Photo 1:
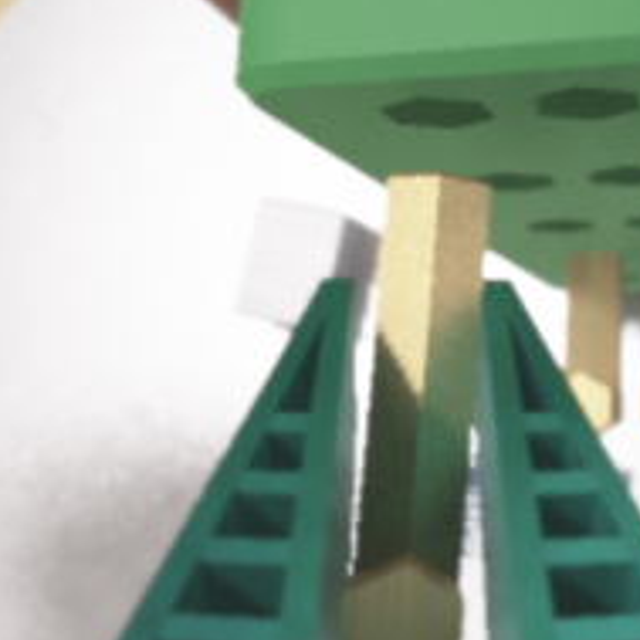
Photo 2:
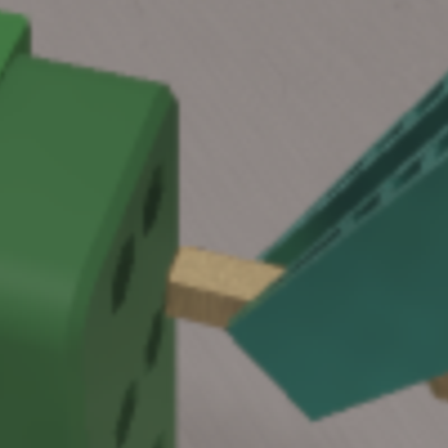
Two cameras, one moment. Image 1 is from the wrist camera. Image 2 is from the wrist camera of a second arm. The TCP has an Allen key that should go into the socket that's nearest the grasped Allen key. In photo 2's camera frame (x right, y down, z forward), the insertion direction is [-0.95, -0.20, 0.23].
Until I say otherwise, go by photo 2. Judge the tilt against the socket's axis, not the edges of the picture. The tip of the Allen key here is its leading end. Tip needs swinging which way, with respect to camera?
Toward the camera.
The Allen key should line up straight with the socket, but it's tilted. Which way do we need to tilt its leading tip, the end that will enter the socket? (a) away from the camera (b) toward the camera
b
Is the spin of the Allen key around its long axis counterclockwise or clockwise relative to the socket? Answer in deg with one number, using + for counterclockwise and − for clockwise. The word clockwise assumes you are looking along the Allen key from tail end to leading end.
-18
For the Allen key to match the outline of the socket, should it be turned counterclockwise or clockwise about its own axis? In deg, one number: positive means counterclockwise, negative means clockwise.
18
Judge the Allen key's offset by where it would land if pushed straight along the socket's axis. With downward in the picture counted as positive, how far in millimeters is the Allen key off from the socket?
-0.8 mm
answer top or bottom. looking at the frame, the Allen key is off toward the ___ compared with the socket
top
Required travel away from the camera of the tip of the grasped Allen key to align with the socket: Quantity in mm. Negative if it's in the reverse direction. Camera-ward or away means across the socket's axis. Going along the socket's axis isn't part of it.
0.2
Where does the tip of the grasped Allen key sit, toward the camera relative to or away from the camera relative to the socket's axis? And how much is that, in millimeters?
toward, 0.2 mm
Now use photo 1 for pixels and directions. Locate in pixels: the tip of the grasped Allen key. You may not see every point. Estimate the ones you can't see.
(438, 182)
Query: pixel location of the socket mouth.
(437, 113)
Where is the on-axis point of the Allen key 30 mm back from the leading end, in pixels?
(409, 543)
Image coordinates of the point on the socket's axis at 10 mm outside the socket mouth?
(434, 228)
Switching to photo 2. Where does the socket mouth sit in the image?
(122, 274)
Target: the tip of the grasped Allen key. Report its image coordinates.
(174, 279)
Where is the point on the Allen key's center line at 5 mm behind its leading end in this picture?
(214, 288)
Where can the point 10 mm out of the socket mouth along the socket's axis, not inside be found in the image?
(203, 293)
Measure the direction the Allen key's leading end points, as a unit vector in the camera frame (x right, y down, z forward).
[-0.94, -0.20, 0.29]
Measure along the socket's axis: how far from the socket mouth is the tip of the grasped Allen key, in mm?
6.3 mm
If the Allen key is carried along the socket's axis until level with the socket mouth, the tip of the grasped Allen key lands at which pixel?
(123, 267)
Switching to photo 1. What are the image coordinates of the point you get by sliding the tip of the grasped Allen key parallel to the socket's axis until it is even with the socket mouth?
(440, 111)
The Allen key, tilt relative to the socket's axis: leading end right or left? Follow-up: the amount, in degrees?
right, 3 deg
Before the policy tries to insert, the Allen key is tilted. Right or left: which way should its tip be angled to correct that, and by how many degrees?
Left, 3 degrees
